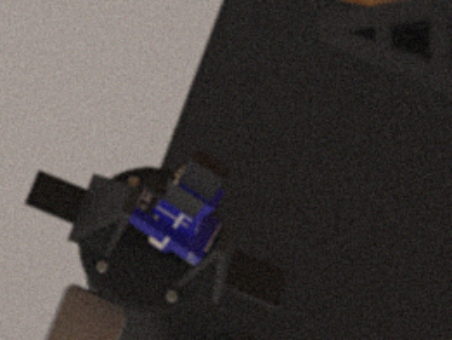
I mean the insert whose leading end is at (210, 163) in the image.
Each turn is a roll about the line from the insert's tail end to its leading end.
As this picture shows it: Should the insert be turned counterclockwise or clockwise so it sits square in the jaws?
counterclockwise
